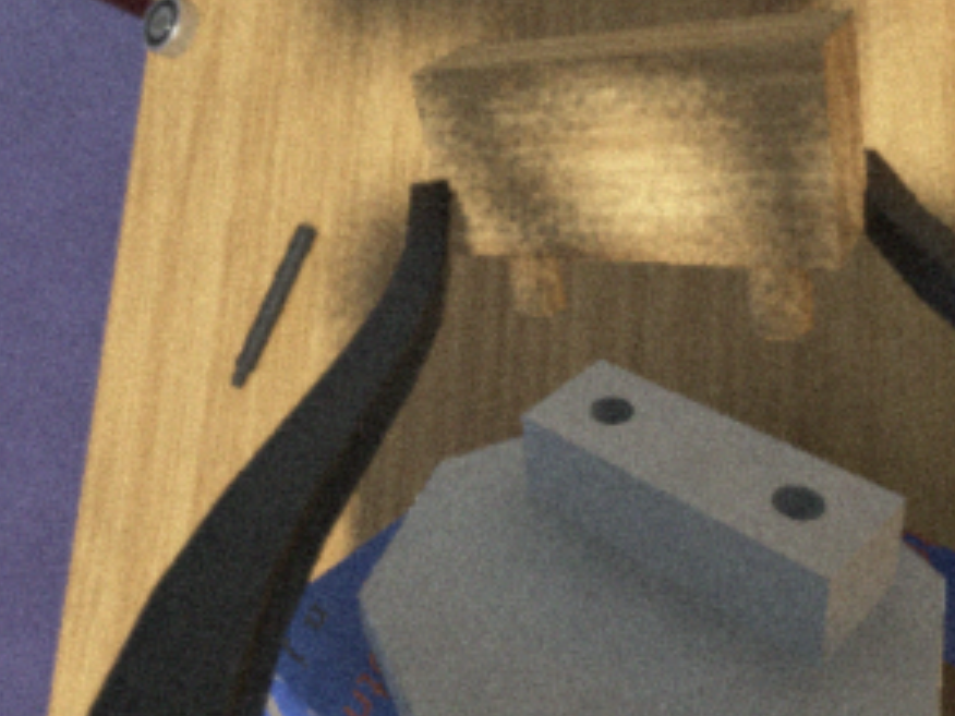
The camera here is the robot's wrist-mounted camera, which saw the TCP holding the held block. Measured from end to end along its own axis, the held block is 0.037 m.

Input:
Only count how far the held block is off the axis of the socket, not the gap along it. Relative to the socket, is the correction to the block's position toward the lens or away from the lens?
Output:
Away from the lens
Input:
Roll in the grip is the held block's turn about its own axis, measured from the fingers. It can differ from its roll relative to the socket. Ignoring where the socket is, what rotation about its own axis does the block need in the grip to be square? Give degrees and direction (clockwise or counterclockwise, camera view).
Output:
29° counterclockwise
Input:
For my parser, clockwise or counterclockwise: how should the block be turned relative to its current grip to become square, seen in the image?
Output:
counterclockwise
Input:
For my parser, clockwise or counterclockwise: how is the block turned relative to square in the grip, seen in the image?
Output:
clockwise
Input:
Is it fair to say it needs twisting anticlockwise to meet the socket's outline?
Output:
No
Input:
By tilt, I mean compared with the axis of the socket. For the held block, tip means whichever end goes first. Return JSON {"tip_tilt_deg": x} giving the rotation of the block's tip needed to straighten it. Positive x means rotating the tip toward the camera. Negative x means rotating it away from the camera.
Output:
{"tip_tilt_deg": -6}
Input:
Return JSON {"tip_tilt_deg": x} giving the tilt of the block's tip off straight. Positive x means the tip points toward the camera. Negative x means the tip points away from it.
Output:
{"tip_tilt_deg": 6}
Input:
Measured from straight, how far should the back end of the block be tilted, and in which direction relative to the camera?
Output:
6°, toward the camera
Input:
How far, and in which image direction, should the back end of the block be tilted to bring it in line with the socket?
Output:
8° to the right
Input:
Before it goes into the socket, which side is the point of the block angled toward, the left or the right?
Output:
It's angled toward the right.
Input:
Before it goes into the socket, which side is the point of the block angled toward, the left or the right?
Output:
It's angled toward the right.
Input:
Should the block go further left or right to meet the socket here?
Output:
right
